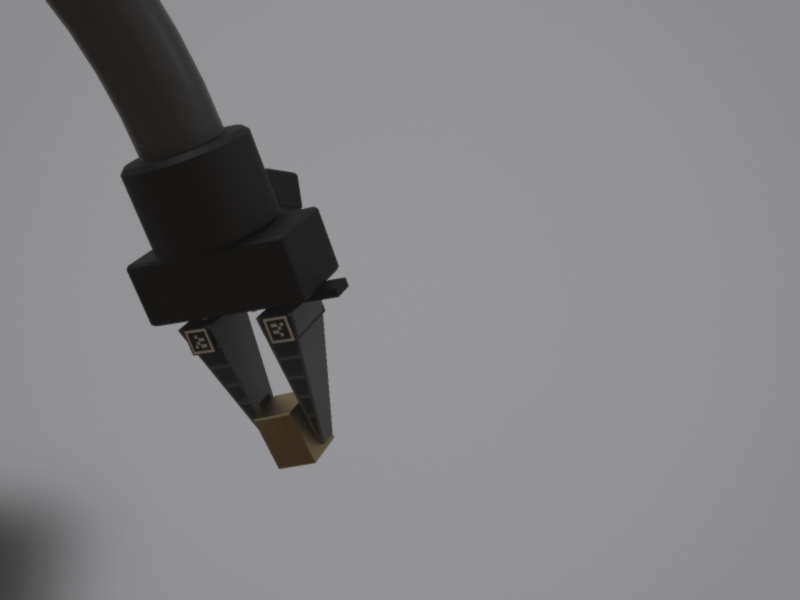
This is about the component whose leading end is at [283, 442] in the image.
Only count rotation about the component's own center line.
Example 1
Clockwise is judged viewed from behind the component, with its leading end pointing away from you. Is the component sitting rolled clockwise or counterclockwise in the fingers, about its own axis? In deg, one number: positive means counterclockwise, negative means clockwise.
-5
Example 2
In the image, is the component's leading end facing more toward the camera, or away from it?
Toward
